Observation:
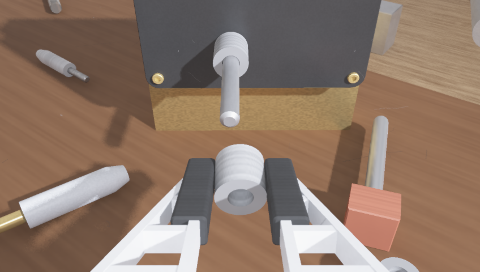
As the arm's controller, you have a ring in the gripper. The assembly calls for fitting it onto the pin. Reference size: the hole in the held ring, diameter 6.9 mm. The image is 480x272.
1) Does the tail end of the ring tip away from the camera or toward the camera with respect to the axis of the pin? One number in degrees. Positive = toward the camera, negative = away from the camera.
-2

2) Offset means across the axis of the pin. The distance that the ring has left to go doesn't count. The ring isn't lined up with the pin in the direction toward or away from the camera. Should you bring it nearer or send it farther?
Nearer

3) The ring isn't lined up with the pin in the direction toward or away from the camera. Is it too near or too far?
Too far
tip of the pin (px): (229, 121)
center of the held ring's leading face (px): (239, 161)
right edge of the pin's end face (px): (235, 121)
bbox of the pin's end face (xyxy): [223, 116, 235, 126]
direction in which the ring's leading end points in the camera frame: [-0.02, -0.64, 0.76]
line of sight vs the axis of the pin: 36°
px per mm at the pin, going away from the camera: 2.6
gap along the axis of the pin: 17.1 mm
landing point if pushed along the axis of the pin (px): (239, 125)
